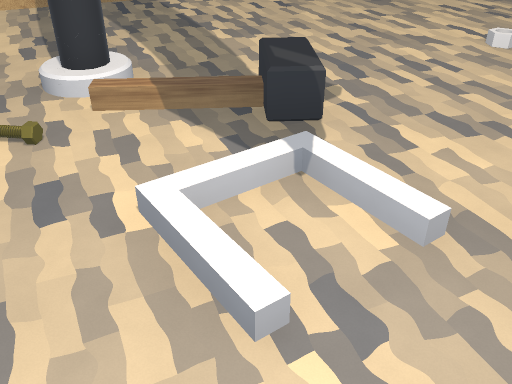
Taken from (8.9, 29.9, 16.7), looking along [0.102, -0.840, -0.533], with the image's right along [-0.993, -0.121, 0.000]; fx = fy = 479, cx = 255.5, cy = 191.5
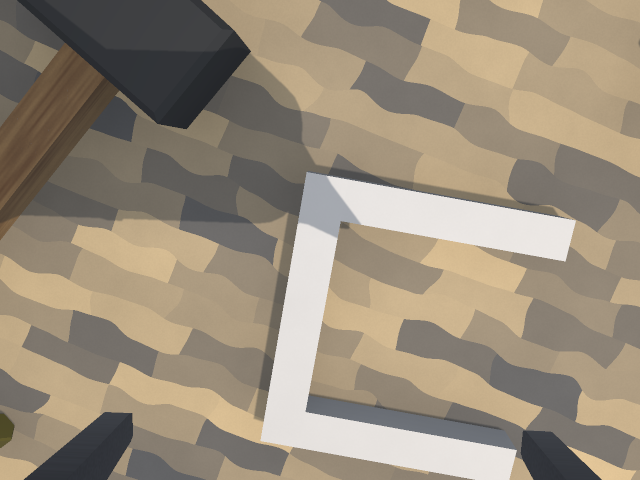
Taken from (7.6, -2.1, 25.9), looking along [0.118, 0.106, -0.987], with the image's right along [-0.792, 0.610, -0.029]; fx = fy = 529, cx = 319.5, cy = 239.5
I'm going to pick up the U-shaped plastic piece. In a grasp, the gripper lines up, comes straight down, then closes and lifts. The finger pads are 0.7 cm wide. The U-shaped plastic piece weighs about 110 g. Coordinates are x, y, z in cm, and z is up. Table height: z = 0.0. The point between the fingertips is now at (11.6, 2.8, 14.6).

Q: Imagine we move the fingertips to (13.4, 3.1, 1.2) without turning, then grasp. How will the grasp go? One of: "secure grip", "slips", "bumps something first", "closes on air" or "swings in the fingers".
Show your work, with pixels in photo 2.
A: Open fingertips: (213, 311) and (397, 318)
Their height above the table: 1.2 cm
Way in: clear.
The fingers overlap it by 0.7 cm from their tips.
Width at the pads: 1.9 cm
Once gripped, the pads press on it about 10° from head-on.
Weight: about 110 g
Center of mass: (379, 323), 3.8 cm horizontally from the middle of where it's gripped
The pads can hold that.
Answer: secure grip
